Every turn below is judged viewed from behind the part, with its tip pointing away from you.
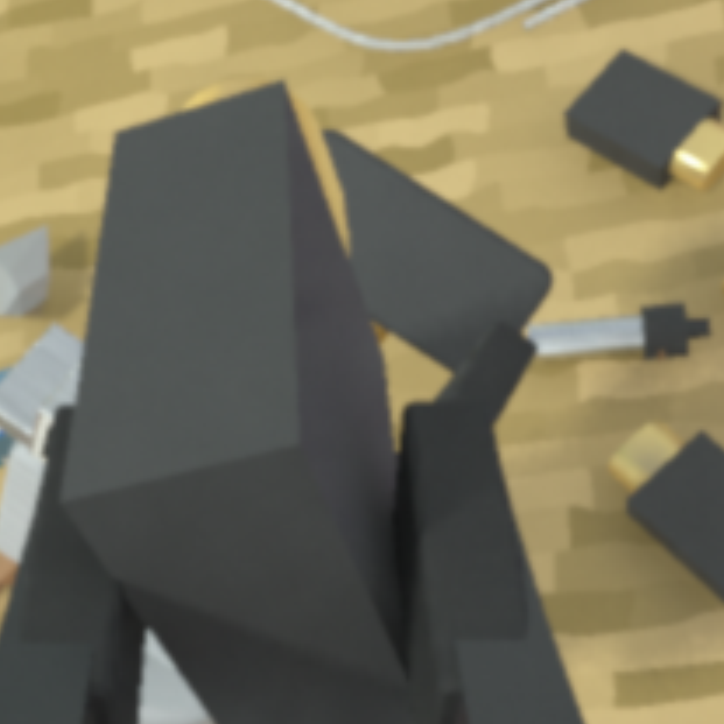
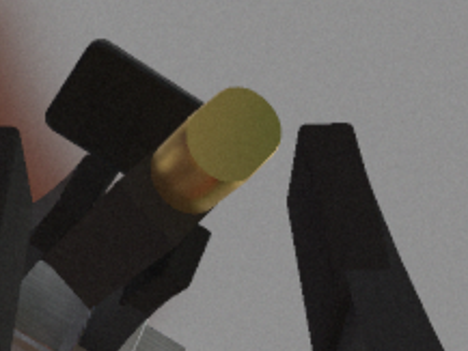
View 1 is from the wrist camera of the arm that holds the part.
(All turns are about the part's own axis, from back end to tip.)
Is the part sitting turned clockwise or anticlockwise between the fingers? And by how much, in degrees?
anticlockwise, 18 degrees

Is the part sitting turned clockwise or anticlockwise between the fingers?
anticlockwise
